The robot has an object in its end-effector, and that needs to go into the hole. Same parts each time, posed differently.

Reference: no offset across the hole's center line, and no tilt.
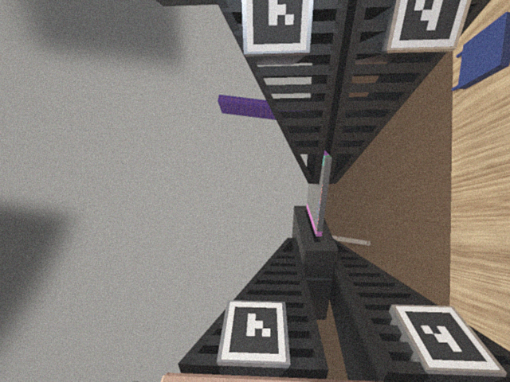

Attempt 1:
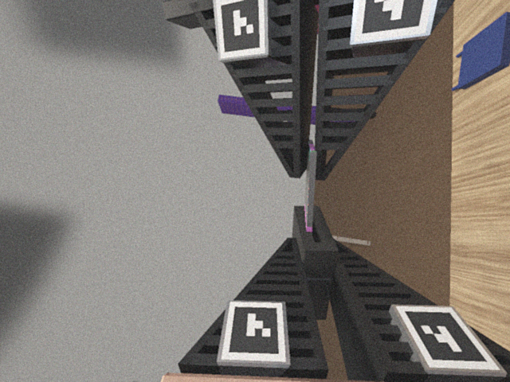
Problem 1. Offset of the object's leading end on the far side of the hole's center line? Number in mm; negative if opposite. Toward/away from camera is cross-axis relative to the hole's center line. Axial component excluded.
0.7
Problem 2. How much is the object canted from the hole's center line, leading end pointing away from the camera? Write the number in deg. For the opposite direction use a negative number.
-2
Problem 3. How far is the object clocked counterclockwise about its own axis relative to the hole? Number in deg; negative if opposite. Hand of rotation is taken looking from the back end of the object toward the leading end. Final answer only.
-7
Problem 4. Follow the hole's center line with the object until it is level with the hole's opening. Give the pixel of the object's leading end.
(307,223)
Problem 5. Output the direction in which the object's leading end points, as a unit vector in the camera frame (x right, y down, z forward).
[0.04, 0.92, 0.38]

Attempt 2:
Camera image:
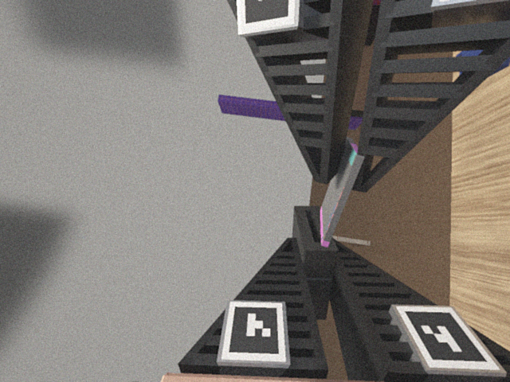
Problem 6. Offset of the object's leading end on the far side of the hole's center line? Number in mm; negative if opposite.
-12.0
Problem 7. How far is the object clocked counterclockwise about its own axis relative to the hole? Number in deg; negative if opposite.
-11
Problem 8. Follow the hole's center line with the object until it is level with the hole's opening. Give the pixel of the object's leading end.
(321,242)
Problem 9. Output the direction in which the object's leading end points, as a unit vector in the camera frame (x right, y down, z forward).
[-0.17, 0.87, 0.46]
